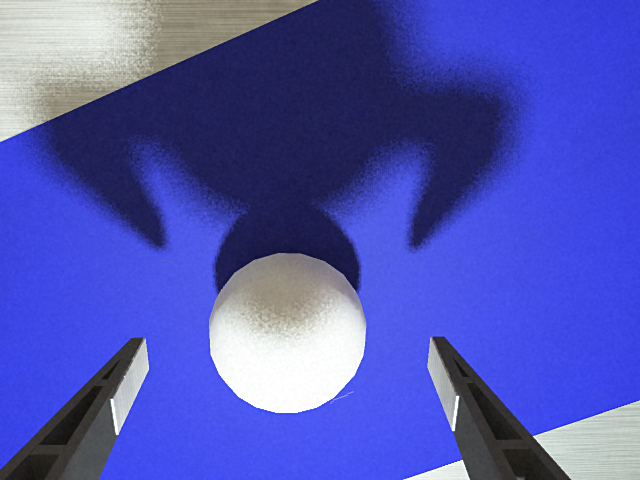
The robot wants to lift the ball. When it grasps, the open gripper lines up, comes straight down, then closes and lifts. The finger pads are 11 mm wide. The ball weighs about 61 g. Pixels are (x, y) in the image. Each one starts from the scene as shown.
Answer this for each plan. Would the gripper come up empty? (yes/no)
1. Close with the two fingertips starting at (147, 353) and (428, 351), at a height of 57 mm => yes
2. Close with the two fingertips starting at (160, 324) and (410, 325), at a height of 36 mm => no
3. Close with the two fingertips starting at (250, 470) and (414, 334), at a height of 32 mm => yes
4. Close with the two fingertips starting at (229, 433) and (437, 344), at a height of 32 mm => yes
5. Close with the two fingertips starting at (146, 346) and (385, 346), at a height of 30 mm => no
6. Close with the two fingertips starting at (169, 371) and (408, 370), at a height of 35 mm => no
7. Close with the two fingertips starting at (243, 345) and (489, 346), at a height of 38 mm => yes
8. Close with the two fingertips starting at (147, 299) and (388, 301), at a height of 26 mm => no
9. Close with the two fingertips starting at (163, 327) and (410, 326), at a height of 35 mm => no
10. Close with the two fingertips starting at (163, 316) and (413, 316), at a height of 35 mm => no
